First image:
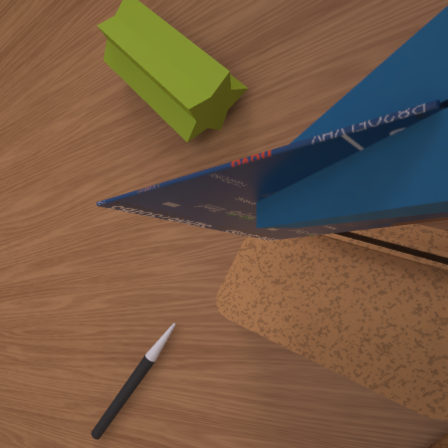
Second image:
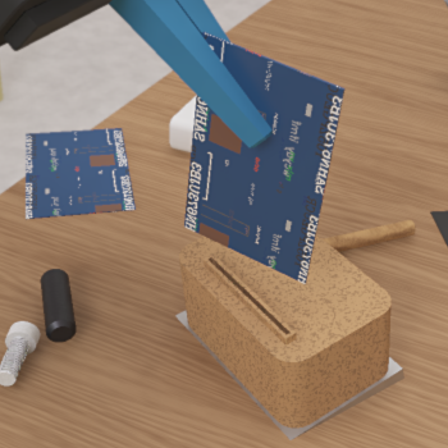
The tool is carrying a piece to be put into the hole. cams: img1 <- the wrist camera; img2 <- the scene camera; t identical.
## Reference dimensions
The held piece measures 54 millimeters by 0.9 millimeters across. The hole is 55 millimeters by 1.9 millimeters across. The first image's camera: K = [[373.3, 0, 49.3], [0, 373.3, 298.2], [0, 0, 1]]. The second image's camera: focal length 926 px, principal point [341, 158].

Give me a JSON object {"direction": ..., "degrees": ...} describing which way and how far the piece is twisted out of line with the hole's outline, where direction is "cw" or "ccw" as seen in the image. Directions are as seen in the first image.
{"direction": "ccw", "degrees": 24.8}
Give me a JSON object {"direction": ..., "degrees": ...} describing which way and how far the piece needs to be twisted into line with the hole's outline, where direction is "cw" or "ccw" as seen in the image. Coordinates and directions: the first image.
{"direction": "cw", "degrees": 24.8}
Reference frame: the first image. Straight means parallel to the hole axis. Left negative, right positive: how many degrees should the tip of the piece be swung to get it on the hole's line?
-9.1°
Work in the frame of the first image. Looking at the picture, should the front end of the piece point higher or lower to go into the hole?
lower
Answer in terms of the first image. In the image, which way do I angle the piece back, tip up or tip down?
Tip down
